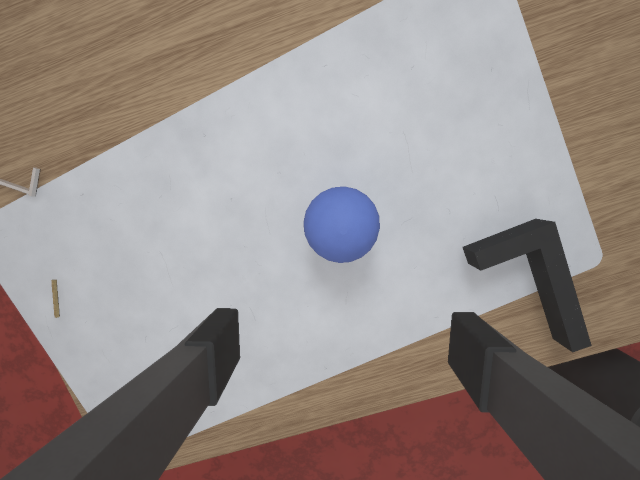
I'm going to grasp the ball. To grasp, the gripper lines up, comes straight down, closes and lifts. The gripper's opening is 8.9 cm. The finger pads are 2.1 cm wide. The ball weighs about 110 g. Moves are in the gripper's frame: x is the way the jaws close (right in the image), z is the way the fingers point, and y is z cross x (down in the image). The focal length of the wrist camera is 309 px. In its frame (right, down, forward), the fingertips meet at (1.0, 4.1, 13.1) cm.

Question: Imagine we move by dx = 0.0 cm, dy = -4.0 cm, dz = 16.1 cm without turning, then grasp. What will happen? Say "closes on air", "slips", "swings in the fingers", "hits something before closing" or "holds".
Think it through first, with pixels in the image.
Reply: Open fingertips: (287, 210) and (385, 211)
Their height above the table: 3.6 cm
Way in: clear.
The fingers overlap it by 3.4 cm from their tips.
Width at the pads: 6.9 cm
Once gripped, the pads press on it about 10° from head-on.
Weight: about 110 g
Center of mass: (341, 224), 1.3 cm horizontally from the middle of where it's gripped
The pads can hold that.
Answer: holds

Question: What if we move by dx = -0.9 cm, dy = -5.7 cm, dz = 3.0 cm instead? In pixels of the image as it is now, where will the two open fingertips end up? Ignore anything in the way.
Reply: (233, 198) and (415, 199)

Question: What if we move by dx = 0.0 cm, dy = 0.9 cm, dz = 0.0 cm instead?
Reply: (240, 354) and (447, 358)

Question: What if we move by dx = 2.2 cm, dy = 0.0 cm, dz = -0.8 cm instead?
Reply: (288, 344) and (513, 348)

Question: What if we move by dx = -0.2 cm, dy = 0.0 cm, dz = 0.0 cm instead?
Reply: (235, 334) and (444, 338)
